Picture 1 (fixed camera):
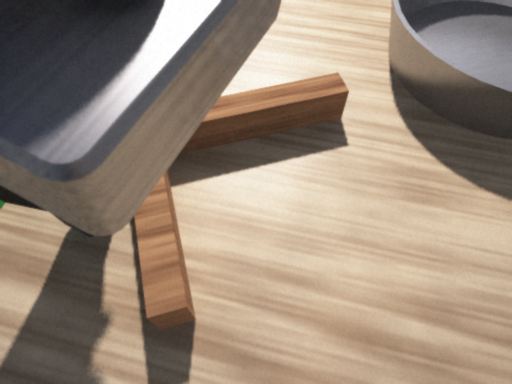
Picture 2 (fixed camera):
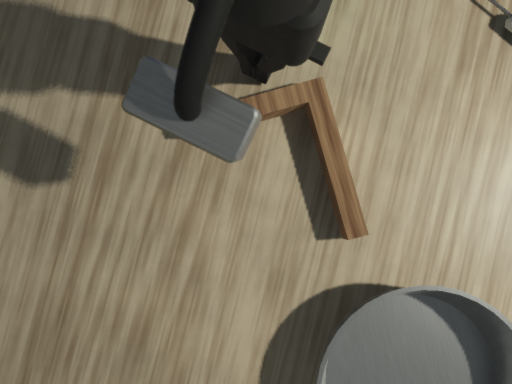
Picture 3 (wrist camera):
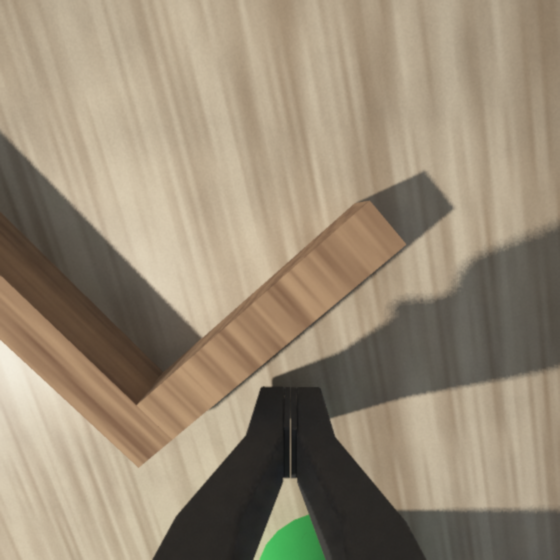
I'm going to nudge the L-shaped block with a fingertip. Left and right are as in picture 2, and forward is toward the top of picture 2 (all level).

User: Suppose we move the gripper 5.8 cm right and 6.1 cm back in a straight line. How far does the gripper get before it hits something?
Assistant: About 1.3 cm
